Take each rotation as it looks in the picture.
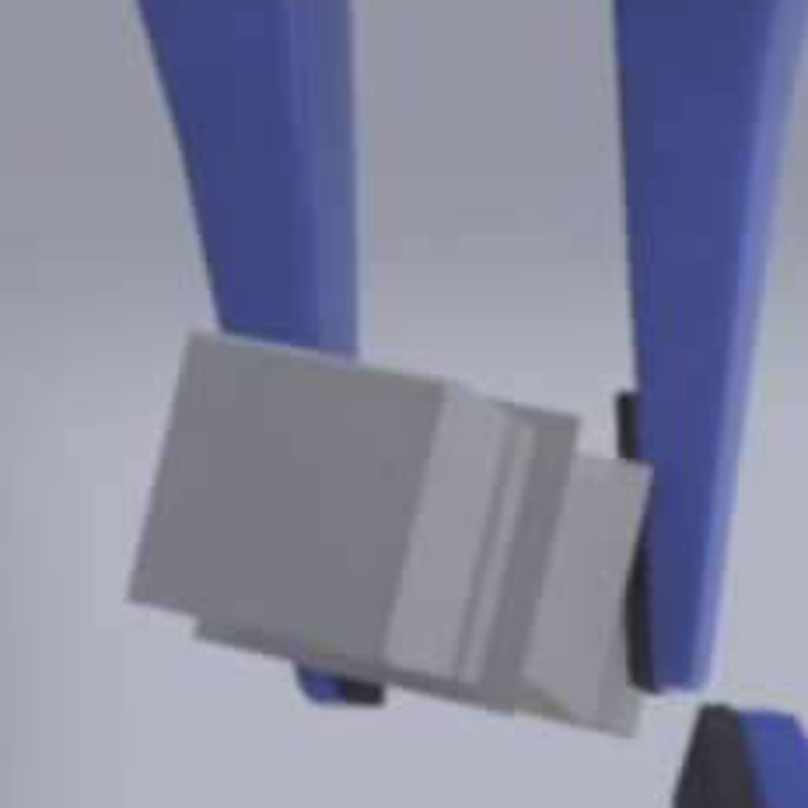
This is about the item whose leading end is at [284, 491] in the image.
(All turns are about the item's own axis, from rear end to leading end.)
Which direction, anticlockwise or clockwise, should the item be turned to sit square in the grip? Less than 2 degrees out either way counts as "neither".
Anticlockwise
